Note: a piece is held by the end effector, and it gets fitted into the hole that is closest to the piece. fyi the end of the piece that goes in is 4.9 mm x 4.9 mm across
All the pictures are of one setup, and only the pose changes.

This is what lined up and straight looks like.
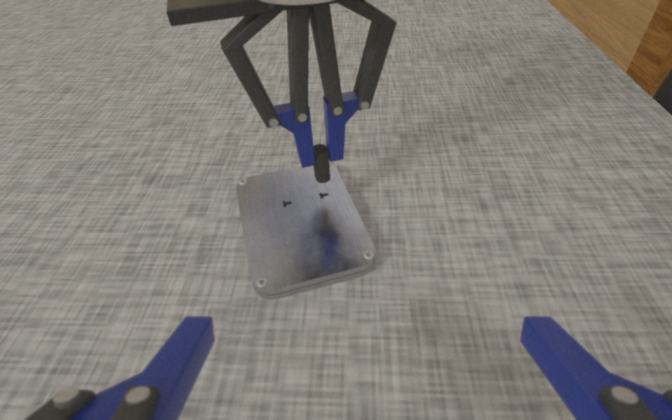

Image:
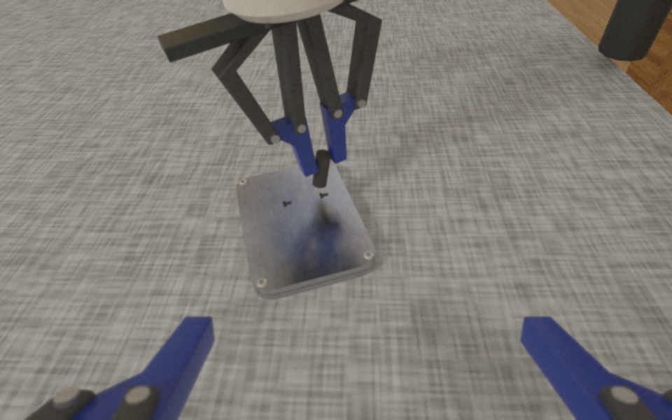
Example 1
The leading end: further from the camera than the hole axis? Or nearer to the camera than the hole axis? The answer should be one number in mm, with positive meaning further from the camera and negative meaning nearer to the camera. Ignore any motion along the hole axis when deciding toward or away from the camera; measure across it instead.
-0.4

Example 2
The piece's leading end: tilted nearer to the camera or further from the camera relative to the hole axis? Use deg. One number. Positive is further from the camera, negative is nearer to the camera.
-3
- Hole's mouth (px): [324, 195]
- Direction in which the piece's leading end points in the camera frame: [-0.14, 0.76, 0.64]

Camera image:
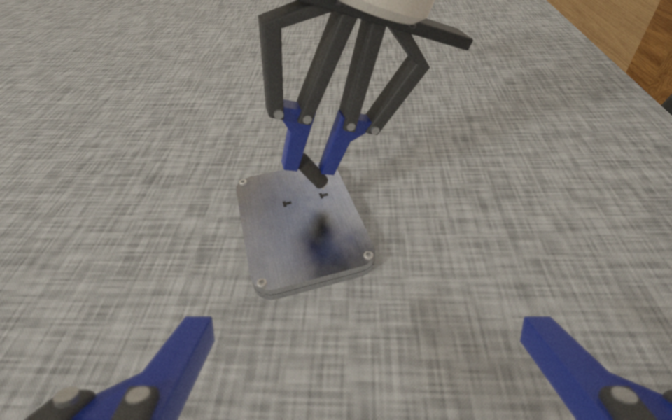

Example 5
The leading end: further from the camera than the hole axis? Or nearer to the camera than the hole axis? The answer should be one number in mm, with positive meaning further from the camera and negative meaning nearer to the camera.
-4.1

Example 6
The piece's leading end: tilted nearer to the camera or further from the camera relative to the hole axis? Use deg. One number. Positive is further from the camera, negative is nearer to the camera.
6
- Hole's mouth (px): [324, 195]
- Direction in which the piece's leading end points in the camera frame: [0.51, 0.52, 0.69]

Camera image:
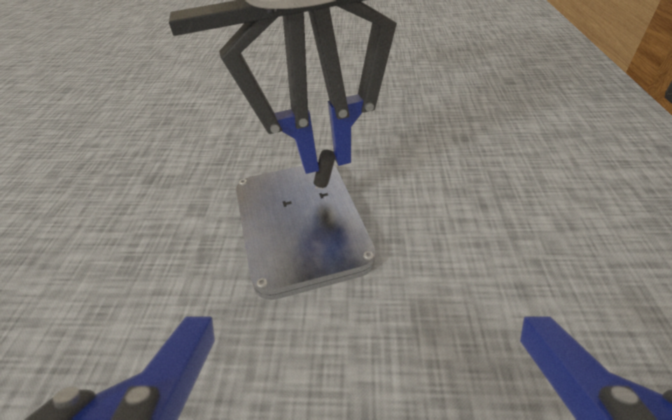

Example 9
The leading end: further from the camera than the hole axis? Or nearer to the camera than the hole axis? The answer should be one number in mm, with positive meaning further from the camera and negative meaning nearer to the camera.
-1.8
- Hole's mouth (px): [324, 195]
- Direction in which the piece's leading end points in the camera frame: [-0.21, 0.72, 0.66]

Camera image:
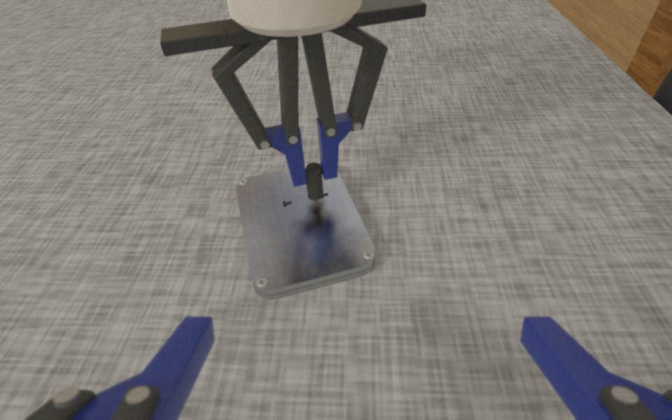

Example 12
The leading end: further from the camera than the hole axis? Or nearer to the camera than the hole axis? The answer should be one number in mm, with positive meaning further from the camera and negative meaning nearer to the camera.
-3.9

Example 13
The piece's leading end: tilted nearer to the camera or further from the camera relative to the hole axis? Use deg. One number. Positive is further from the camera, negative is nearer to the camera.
0
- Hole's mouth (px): [324, 195]
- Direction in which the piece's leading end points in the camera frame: [0.04, 0.72, 0.69]

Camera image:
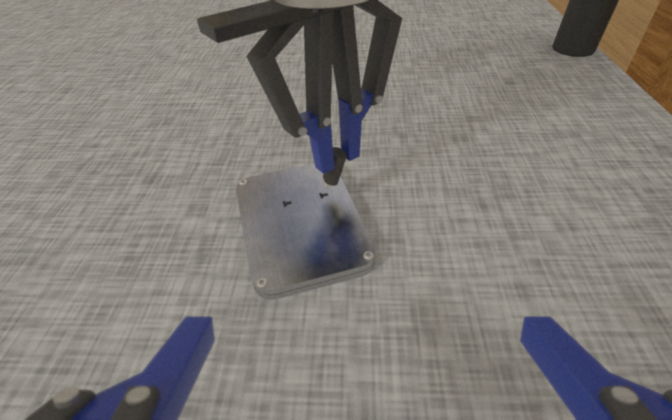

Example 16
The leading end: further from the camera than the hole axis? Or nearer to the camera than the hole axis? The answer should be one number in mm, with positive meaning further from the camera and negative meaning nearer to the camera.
-0.4

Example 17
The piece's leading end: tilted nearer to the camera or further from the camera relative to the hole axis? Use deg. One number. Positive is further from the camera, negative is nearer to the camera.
-4
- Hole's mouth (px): [324, 195]
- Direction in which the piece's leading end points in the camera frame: [-0.26, 0.76, 0.60]

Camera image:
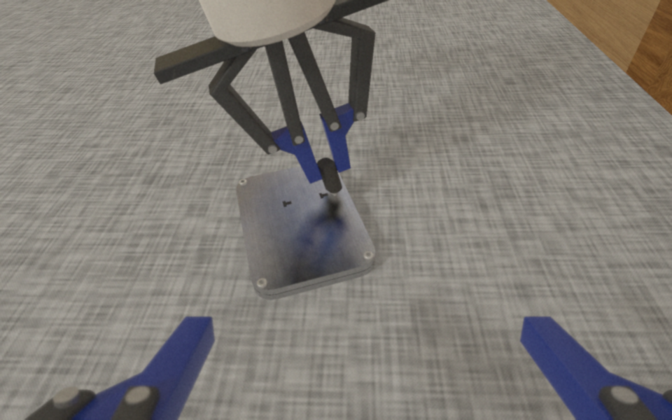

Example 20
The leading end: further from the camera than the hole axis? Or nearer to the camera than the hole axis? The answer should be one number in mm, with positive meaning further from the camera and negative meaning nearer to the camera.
0.8

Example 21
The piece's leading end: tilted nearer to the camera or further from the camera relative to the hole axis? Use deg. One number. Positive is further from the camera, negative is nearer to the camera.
2
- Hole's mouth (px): [324, 195]
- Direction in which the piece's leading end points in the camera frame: [0.23, 0.67, 0.70]

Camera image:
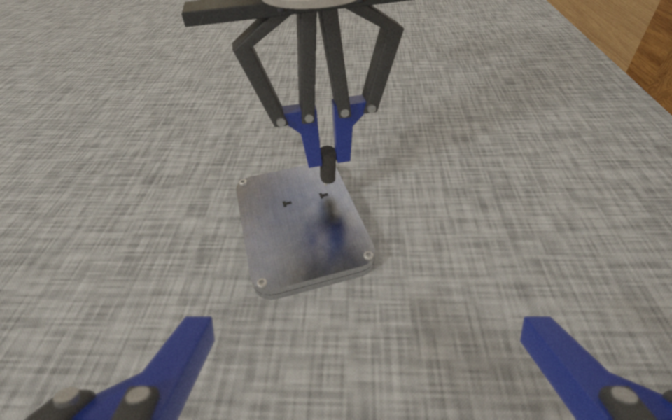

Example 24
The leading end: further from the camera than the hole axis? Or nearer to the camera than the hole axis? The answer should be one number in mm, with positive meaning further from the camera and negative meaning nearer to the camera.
3.9

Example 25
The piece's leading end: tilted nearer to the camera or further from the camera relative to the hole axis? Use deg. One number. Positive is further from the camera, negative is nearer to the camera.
0
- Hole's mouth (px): [324, 195]
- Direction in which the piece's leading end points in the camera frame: [-0.03, 0.72, 0.69]
